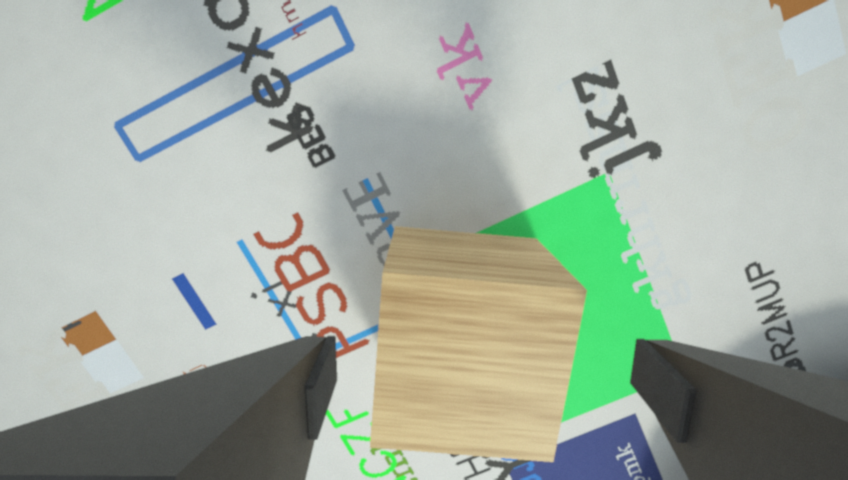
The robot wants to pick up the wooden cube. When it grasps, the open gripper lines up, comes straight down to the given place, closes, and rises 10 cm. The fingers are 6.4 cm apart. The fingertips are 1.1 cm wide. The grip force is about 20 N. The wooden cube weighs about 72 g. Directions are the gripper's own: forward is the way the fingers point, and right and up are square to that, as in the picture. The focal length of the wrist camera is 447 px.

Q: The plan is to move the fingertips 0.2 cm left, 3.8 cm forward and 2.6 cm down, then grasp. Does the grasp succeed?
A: Yes
